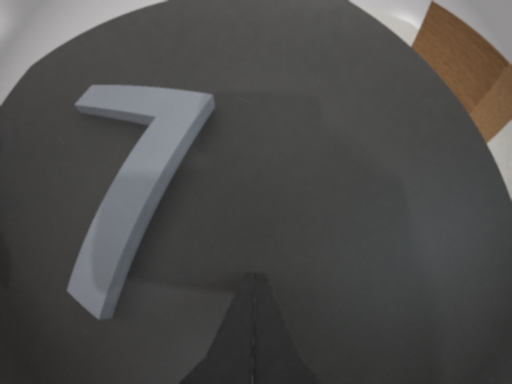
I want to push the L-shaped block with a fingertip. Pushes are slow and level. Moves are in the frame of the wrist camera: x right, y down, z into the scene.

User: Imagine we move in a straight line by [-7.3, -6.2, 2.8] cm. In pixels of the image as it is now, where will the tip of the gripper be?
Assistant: [133, 147]

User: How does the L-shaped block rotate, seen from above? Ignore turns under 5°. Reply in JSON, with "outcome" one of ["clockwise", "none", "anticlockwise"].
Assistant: {"outcome": "none"}
